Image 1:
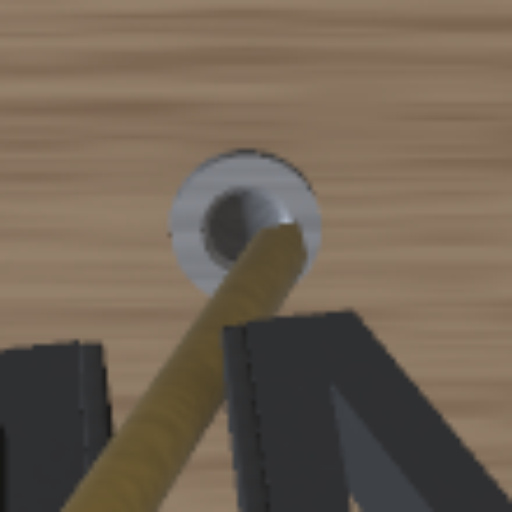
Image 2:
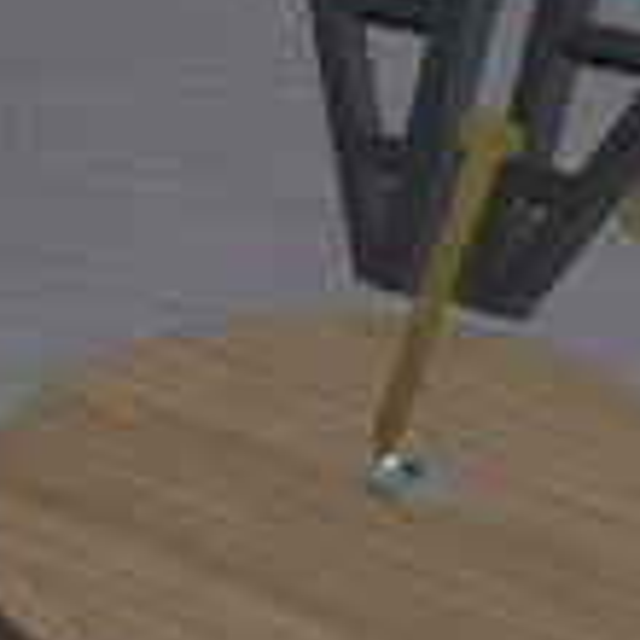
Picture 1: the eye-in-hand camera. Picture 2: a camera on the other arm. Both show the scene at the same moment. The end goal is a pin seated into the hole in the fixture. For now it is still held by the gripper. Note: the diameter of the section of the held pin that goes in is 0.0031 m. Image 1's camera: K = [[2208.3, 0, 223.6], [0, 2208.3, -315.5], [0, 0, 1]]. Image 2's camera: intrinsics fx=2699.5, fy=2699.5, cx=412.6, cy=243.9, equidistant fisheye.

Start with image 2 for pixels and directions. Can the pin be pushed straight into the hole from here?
No. Swing the pin's back end 14 deg to the left and 8 deg away from the viewer, pivoting on its tip. Shift the pin 2.4 mm to the right and 1.2 mm toward the viewer. Then slide it straight in.
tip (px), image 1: [296, 226]
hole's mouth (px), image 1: [246, 230]
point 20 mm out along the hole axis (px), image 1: [269, 365]
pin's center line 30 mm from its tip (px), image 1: [145, 456]
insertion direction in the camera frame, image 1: [-0.04, -0.06, 1.00]
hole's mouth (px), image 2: [400, 468]
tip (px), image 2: [377, 460]
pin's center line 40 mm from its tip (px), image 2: [480, 163]
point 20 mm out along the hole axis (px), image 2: [402, 306]
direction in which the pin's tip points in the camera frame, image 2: [-0.26, 0.79, 0.56]
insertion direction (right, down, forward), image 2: [-0.02, 0.89, 0.46]
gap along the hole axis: 0.2 mm
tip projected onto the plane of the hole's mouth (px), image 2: [377, 462]
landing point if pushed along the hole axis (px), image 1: [295, 225]
